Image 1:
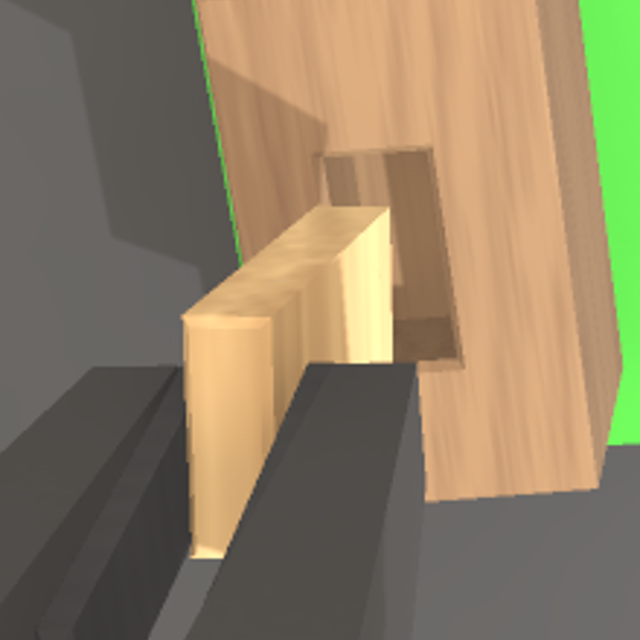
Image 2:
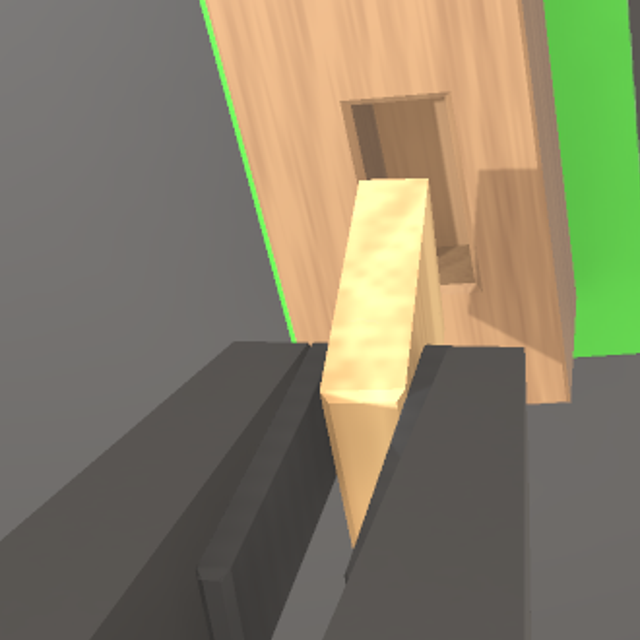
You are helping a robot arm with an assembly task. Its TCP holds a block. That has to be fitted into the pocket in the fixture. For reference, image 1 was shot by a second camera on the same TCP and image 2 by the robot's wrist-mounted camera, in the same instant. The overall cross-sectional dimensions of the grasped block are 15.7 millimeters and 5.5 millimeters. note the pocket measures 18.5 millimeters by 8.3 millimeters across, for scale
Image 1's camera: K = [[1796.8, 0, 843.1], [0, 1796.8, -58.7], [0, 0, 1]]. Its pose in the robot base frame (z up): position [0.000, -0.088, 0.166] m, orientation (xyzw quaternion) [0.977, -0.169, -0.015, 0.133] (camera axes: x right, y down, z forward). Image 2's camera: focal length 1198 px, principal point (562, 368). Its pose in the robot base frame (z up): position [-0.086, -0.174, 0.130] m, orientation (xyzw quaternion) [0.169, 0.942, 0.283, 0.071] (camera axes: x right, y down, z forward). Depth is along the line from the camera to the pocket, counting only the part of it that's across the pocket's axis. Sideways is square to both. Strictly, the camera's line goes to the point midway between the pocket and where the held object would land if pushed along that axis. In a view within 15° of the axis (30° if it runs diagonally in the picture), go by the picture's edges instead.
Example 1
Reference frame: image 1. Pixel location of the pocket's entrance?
(389, 263)
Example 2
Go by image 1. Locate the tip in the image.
(358, 304)
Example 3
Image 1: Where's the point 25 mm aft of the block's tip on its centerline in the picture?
(233, 436)
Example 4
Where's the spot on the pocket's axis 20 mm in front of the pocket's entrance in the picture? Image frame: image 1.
(323, 388)
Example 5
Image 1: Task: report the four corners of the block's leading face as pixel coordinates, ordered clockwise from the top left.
(327, 211), (384, 212), (388, 397), (332, 396)
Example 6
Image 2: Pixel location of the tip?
(404, 254)
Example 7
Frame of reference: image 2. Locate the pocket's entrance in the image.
(414, 201)
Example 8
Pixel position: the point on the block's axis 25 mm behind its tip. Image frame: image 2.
(377, 469)
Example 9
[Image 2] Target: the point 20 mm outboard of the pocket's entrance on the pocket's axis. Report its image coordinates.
(377, 316)
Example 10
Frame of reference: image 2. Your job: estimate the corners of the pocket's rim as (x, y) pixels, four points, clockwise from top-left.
(349, 108), (443, 100), (474, 286), (388, 292)
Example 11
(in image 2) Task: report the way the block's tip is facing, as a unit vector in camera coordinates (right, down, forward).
[-0.02, -0.67, 0.74]
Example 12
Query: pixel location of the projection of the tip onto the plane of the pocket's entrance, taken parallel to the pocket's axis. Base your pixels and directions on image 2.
(418, 208)
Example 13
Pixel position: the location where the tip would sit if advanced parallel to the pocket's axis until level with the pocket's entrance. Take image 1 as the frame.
(384, 255)
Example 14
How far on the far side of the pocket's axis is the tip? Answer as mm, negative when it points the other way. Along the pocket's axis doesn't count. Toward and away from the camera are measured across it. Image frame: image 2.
+0.6
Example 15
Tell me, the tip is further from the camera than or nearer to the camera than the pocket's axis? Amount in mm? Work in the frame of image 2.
further, 0.6 mm
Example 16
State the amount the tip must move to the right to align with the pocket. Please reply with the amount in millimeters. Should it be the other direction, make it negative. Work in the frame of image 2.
-0.6
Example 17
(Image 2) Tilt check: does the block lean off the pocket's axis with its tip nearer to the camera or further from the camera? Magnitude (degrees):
nearer, 6 degrees
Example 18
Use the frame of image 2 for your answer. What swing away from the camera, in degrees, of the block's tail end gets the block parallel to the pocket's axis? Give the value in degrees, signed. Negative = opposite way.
-6
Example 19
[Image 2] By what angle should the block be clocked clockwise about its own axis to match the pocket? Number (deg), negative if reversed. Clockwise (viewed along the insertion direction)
-5
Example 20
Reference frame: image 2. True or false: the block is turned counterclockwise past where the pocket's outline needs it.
False
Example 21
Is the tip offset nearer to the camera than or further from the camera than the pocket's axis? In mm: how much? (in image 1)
nearer, 0.5 mm
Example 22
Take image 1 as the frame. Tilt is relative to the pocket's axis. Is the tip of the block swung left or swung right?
It's swung right.
